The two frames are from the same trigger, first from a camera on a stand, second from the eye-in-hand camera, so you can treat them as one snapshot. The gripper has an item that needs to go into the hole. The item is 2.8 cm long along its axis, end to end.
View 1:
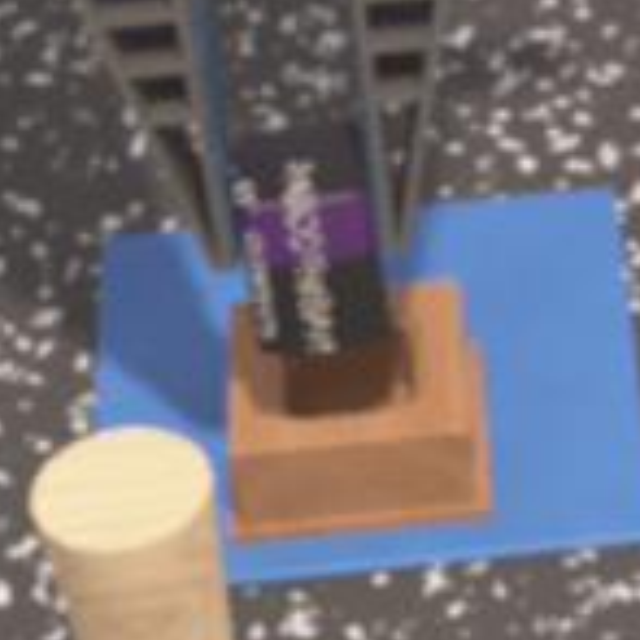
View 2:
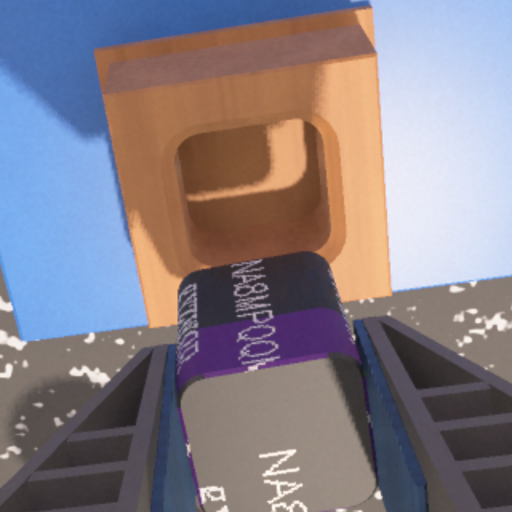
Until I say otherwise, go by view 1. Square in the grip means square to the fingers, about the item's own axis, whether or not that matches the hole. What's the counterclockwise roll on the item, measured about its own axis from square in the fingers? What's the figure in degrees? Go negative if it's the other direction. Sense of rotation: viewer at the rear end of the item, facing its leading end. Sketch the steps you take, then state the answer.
Across its leading end, its midline runs from (259, 320) to (385, 305)
Square in the fingers, that would run from (259, 319) to (385, 307)
So it's rolled about 2° counterclockwise
Answer: 2
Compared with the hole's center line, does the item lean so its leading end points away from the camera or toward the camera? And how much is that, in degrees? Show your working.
Leading end at (322, 313)
20 mm back along its center line: (306, 206)
If it were straight, that would be at (305, 211)
The difference has a component of 4.8 px away from the camera
At about 4.1 px/mm, that's 4.8 / 4.1 = 1.2 mm
Its rear end leans asin(1.2 / 20) = 3° that way, so its leading end points toward the camera
Answer: toward, 3°
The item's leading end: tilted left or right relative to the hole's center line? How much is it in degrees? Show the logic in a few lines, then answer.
Leading end at (322, 313)
20 mm back along its center line: (306, 206)
If it were straight, that would be at (305, 211)
The difference has a component of 2.1 px right
At about 6.73 px/mm, that's 2.1 / 6.73 = 0.3 mm
Its rear end leans asin(0.3 / 20) = 1° that way, so its leading end points left
Answer: left, 1°
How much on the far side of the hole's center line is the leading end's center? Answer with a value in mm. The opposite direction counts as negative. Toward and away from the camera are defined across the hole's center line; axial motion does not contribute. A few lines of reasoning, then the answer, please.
View 1: leading end at (322, 313), hole at (345, 363)
View 2: leading end at (262, 328), hole at (255, 201)
Let g be the gap along the axis, d the offset away from view 1's camera, and s the offset to the right in view 1
s ≈ -2.3 mm
In view 1 it looks 8.1 mm out along the axis: 0.76 g + 0.65 d = 8.1
In view 2 it looks 16.7 mm out along the axis: 0.4 g - 0.91 d - 0.06 s = 16.7
Solving: g = 19.1 mm, d = -9.8 mm
Answer: -9.8
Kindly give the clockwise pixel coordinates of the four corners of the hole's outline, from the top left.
(277, 326), (409, 313), (414, 400), (278, 414)
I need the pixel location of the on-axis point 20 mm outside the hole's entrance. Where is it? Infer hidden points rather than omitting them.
(329, 266)
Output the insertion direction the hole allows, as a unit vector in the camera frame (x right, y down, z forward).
[0.06, 0.73, 0.68]
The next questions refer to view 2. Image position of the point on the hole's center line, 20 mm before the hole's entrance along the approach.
(264, 264)
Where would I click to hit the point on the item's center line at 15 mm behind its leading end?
(270, 384)
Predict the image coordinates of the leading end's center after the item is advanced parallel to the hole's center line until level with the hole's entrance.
(253, 263)
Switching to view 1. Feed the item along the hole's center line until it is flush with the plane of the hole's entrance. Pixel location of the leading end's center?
(337, 404)
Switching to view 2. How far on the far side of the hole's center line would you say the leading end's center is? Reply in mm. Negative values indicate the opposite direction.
9.9
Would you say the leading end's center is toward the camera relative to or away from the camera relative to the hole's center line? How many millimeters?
away, 9.9 mm
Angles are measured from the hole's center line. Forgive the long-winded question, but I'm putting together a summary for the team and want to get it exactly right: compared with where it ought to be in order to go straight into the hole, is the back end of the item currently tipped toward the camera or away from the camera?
Toward
